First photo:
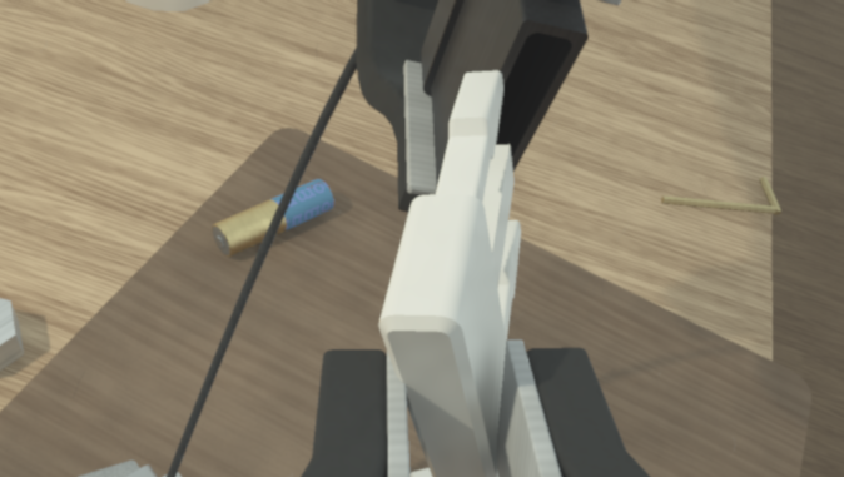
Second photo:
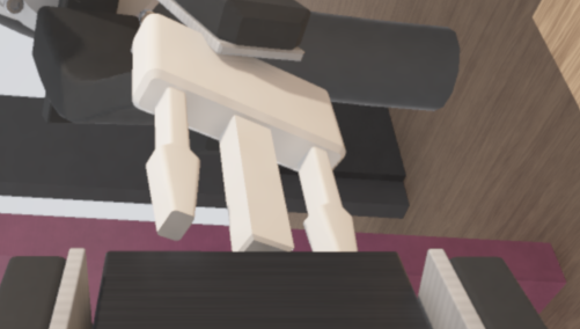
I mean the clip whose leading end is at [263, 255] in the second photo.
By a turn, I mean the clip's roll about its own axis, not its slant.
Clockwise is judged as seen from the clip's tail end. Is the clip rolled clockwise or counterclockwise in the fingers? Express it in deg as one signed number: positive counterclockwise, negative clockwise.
13
